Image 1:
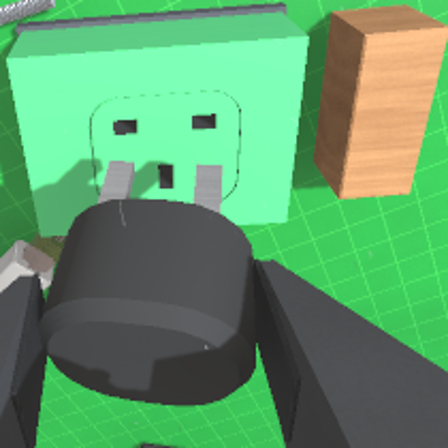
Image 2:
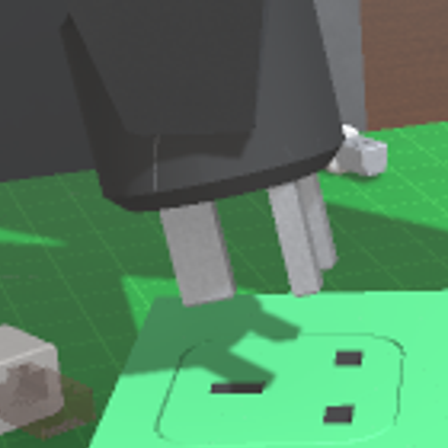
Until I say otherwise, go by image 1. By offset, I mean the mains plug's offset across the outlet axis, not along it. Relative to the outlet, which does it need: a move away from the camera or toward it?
toward

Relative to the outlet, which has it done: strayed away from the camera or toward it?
away

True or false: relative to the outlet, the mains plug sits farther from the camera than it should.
True

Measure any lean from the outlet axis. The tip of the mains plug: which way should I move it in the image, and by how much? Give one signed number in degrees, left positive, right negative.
12°

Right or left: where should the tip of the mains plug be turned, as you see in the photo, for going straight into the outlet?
left

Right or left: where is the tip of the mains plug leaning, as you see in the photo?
right

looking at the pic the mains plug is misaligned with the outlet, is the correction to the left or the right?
to the right

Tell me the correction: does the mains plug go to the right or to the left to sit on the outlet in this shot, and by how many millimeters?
To the right, 1.4 millimeters

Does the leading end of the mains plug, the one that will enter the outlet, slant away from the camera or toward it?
toward
